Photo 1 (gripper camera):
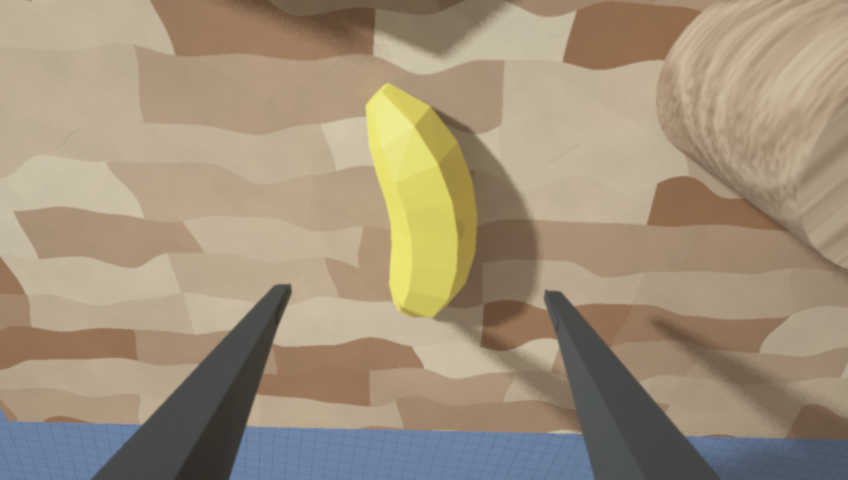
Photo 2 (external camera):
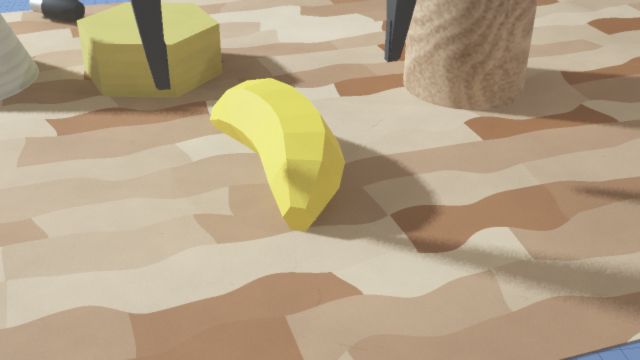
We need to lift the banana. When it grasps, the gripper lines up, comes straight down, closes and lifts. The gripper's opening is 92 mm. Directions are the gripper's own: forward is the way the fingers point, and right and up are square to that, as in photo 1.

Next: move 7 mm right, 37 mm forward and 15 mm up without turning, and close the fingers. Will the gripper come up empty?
No
